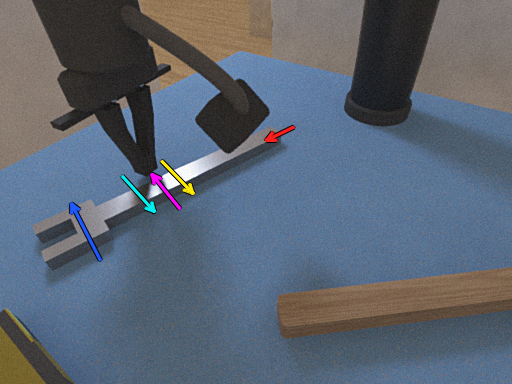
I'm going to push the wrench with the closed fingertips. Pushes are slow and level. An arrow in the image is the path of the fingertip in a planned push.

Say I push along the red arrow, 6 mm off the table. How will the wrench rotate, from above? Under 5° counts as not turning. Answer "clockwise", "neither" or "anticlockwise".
neither
